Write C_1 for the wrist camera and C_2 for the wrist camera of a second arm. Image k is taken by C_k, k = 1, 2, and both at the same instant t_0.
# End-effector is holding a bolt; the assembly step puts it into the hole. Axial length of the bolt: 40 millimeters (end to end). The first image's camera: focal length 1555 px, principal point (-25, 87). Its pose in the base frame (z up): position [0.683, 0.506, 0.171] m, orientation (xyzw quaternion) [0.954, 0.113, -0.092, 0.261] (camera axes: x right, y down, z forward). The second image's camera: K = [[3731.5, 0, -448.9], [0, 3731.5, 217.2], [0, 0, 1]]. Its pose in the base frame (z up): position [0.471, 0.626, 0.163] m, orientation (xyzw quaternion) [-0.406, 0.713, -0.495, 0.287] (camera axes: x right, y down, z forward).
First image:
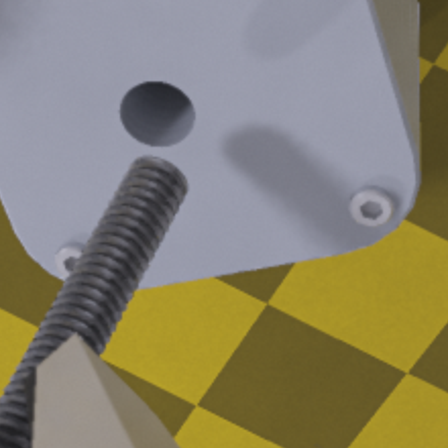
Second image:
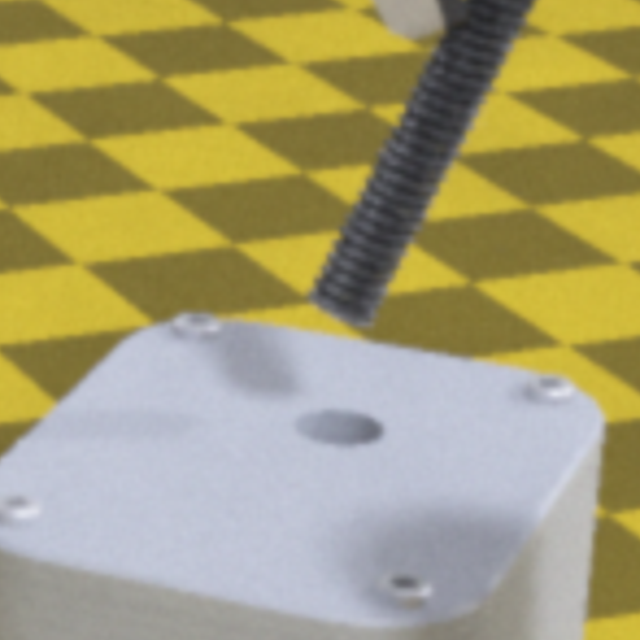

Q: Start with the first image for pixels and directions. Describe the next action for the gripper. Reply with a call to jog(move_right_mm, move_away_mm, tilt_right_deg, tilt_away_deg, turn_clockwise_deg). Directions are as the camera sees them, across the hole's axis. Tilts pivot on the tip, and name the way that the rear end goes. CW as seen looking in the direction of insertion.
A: jog(-1.8, -0.6, 11, -20, 0)
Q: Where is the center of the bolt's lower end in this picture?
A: (160, 176)
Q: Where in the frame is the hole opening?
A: (157, 114)
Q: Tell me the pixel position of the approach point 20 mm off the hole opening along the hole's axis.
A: (126, 228)
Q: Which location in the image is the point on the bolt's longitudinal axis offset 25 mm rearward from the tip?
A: (44, 389)
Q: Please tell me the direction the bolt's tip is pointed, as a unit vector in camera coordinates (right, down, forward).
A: [0.45, -0.67, 0.58]
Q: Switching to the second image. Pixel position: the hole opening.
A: (338, 427)
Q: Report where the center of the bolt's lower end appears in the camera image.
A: (337, 310)
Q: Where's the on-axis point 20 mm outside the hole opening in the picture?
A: (355, 200)
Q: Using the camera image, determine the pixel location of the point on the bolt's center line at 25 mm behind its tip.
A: (476, 41)
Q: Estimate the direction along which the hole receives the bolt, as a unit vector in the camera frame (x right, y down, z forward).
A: [0.01, 0.94, 0.35]
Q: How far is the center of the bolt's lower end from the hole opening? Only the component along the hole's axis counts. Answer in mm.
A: 9.7 mm
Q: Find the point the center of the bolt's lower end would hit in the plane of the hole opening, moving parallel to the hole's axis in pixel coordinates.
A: (330, 418)
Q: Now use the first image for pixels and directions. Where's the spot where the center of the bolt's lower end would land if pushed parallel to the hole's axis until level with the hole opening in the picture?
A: (173, 124)
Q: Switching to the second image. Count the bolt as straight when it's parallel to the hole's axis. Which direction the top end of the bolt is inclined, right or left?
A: It is inclined to the right.
